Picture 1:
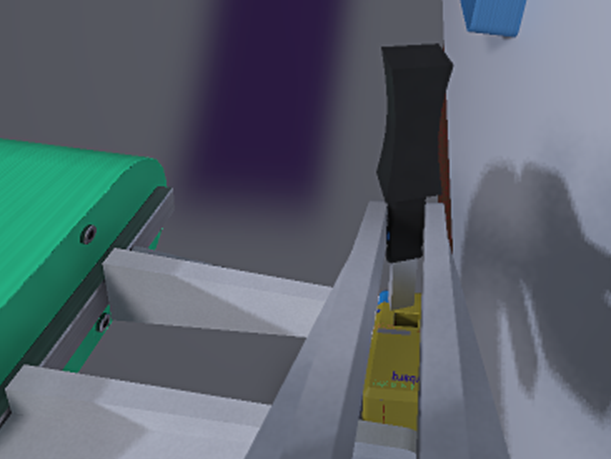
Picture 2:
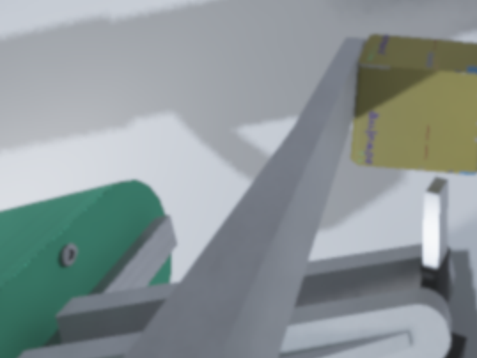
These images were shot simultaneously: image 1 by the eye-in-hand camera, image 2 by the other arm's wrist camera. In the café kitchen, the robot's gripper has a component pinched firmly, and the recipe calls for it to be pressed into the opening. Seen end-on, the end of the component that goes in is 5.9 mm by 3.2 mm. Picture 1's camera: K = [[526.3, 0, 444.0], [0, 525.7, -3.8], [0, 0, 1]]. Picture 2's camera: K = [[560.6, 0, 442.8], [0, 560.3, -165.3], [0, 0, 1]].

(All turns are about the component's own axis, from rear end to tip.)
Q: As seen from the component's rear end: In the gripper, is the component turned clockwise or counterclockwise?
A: counterclockwise
